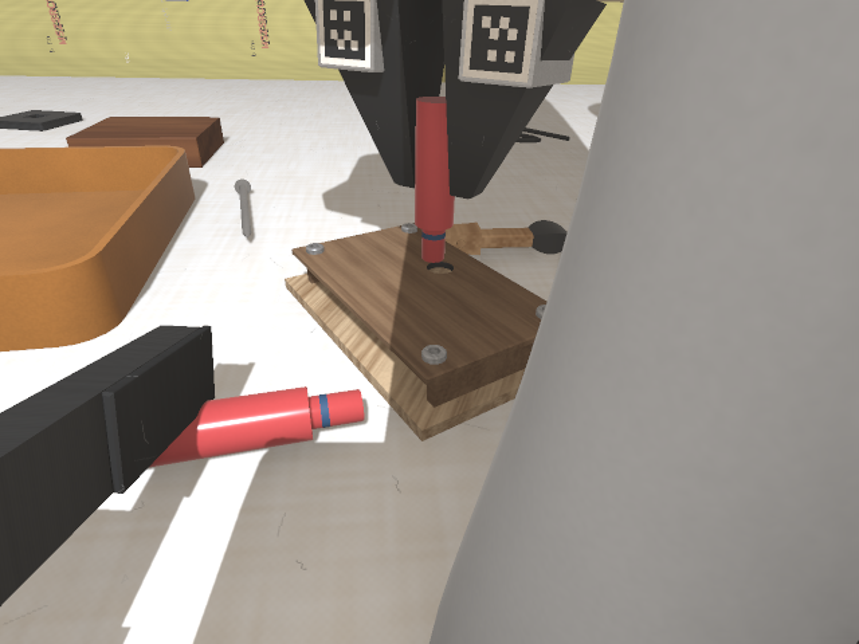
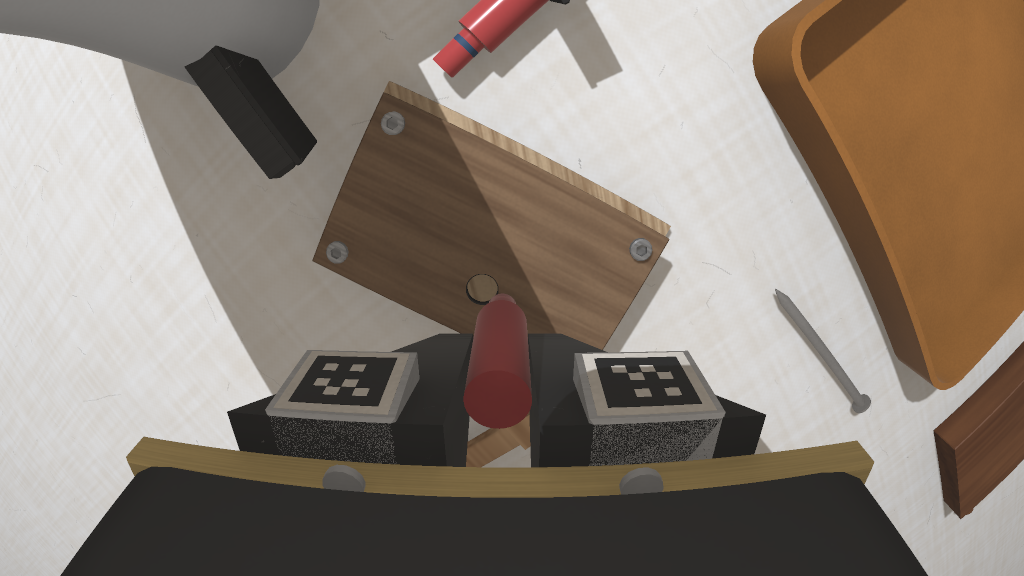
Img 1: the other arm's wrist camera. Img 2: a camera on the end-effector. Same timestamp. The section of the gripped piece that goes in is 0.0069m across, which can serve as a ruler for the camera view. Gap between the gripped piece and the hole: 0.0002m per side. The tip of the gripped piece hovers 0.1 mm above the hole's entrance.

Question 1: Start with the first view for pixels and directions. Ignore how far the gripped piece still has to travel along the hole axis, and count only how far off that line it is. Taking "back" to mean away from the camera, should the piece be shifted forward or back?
forward

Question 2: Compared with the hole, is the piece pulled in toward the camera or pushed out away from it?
Pushed out

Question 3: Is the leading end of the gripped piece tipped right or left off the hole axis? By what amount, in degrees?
0°
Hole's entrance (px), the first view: [440, 267]
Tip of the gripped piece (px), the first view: [432, 257]
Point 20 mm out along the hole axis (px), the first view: [443, 200]
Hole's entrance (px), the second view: [482, 289]
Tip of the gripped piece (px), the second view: [502, 306]
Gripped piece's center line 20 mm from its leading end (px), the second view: [500, 340]
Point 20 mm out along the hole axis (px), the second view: [476, 320]
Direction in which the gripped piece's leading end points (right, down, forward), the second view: [0.00, -0.31, 0.95]
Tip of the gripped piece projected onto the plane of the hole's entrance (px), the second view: [502, 306]
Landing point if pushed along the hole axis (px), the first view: [432, 258]
